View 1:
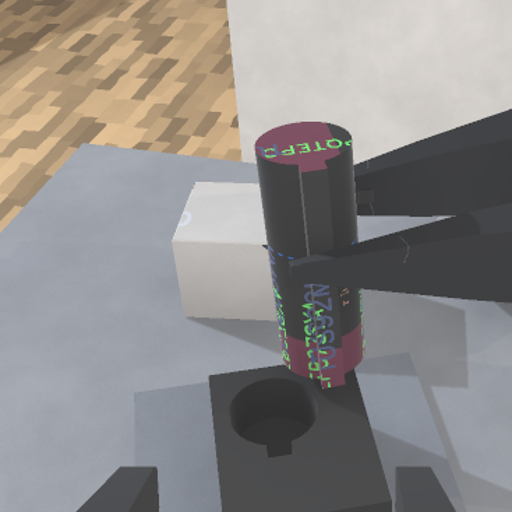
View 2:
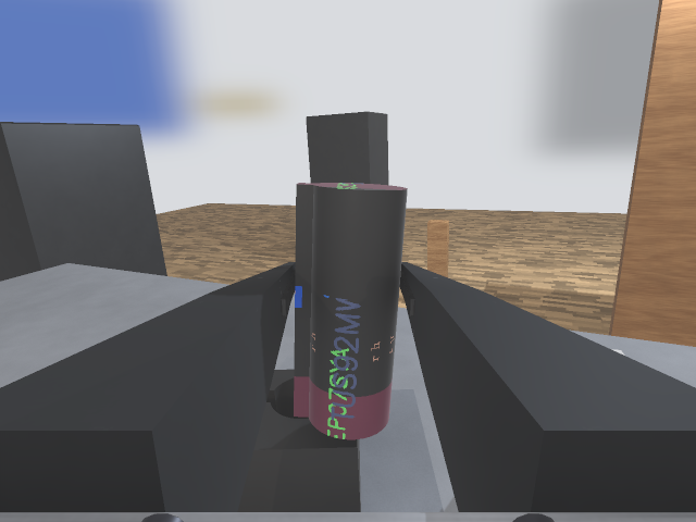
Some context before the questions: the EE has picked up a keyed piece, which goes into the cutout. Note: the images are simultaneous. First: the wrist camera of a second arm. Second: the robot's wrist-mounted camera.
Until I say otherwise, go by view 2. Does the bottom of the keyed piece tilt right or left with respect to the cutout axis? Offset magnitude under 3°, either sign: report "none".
Left

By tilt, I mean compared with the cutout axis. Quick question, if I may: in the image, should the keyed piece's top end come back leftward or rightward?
It should come back 5° leftward.

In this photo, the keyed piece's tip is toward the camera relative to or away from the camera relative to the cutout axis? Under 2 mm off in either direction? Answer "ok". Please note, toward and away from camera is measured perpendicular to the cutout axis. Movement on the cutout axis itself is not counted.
Toward

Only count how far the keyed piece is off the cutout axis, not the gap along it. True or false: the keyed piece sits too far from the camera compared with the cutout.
False

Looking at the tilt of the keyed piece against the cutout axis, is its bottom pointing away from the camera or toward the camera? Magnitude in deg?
Toward, 1°
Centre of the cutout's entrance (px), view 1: (273, 410)
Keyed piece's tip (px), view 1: (323, 350)
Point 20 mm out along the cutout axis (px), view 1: (269, 370)
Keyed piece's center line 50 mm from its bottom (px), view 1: (312, 236)
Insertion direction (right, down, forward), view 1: [0.01, 0.79, 0.62]
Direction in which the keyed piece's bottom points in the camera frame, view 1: [0.06, 0.83, 0.55]
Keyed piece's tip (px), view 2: (348, 412)
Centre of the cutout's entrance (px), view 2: (306, 394)
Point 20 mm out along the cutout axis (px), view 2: (303, 354)
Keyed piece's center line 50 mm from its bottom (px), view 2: (354, 288)
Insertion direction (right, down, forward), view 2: [0.05, 0.96, 0.28]
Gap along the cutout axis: 7 mm
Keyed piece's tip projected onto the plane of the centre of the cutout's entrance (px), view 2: (349, 427)
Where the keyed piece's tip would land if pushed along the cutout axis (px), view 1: (324, 364)

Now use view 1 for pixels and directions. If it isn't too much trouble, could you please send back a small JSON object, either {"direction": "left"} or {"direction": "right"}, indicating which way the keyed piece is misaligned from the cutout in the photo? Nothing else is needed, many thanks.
{"direction": "right"}

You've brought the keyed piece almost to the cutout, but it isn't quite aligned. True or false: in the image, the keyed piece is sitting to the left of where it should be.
False
